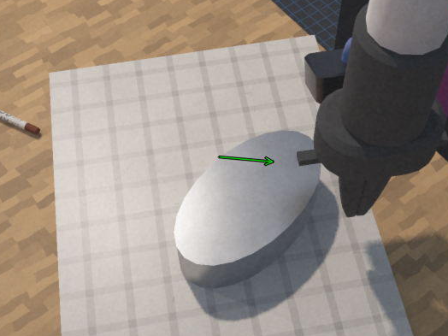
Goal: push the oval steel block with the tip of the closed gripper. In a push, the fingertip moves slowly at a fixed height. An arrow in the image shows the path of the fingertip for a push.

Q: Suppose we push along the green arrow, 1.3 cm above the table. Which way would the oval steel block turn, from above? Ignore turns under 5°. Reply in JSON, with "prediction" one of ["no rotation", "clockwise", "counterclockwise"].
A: {"prediction": "clockwise"}

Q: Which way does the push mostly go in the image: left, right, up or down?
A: right

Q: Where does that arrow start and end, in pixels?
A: From (219, 157) to (272, 161)
